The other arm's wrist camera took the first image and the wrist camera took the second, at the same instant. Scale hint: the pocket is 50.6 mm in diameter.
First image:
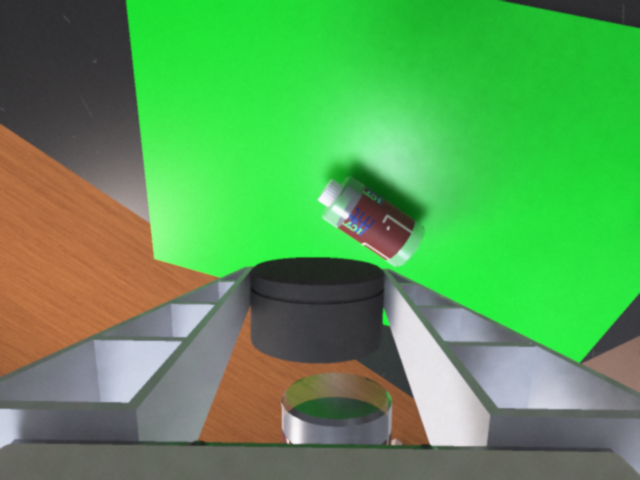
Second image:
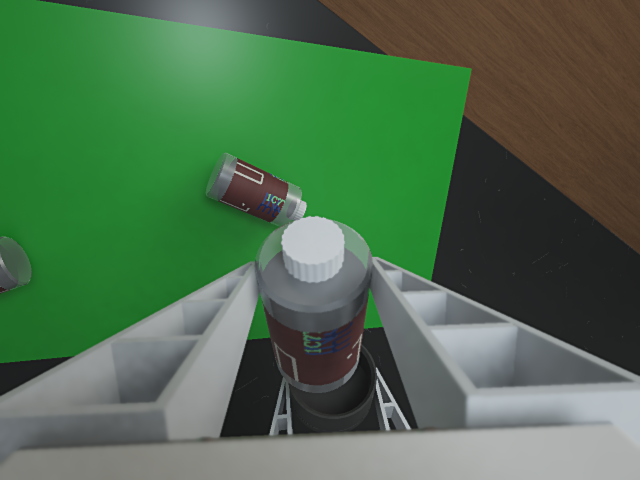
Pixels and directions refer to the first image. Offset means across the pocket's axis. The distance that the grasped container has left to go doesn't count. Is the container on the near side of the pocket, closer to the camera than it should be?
No

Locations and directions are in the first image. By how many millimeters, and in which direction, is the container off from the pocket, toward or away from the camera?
1.7 mm away from the camera

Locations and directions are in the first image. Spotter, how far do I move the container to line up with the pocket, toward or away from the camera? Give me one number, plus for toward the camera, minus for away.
+1.7 mm

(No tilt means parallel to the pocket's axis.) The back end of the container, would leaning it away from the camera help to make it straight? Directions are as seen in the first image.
Yes

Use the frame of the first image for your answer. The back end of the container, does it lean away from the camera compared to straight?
No

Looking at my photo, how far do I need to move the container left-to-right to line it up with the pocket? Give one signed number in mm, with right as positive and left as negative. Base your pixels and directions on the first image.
-9.3 mm

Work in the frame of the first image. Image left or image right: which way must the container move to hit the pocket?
Image left
